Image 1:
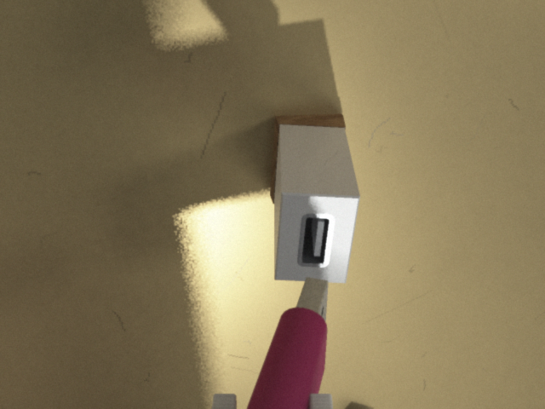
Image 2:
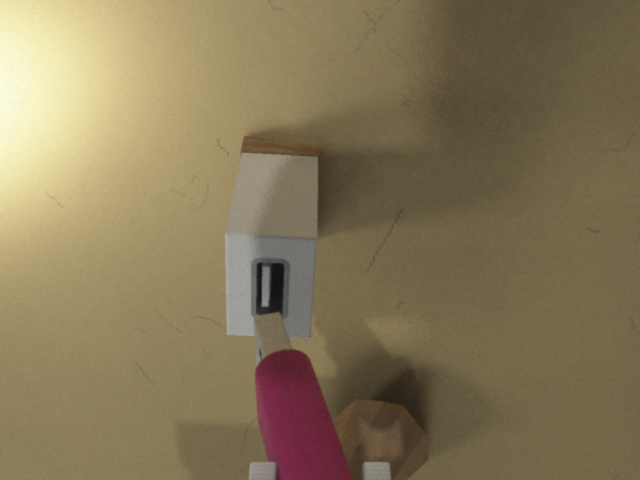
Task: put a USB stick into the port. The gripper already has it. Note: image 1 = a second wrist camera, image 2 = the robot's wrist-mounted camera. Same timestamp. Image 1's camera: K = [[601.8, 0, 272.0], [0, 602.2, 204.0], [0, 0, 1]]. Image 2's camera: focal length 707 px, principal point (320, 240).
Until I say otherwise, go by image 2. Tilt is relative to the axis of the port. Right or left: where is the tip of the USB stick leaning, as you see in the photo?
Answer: left

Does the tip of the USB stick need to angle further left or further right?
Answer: Further right

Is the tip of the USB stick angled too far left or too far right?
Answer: Too far left

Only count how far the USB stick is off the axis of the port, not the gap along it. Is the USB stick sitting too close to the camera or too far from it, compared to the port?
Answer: Too close

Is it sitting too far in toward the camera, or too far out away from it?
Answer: Too far in toward the camera

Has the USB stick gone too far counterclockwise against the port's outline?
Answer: Yes
